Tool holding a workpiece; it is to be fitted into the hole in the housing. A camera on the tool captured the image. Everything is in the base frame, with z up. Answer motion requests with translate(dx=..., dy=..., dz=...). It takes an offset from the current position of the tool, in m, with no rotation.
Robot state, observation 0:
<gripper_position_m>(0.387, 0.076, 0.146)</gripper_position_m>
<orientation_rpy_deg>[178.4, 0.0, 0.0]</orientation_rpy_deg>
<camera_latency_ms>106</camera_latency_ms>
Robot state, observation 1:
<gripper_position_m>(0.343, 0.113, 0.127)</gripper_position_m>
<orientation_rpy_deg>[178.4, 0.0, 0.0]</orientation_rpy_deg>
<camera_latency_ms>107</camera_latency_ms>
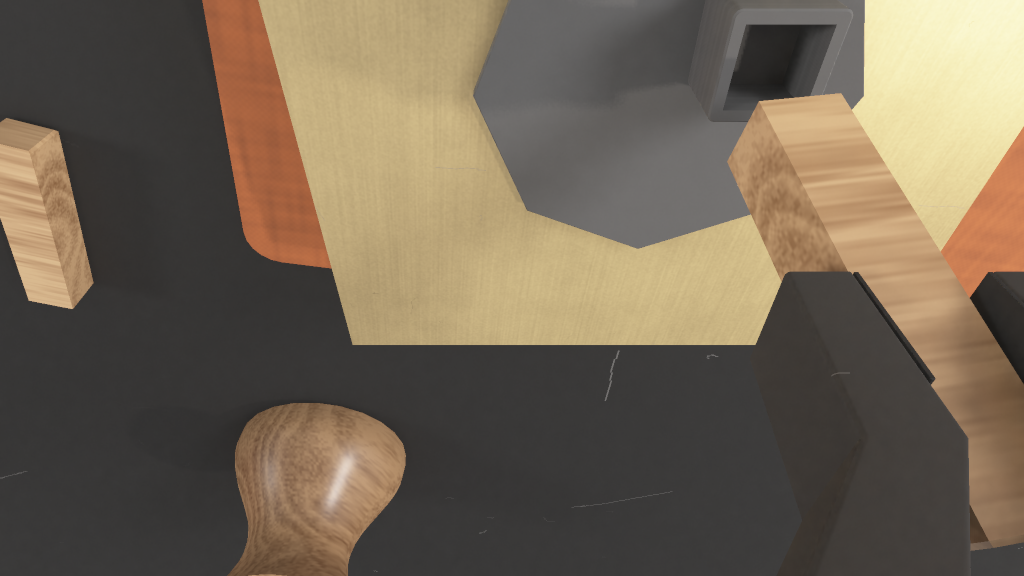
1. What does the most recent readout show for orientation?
[178.4, 0.0, 0.0]
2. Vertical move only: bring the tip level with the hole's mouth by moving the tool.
translate(dx=0.000, dy=0.000, dz=-0.008)
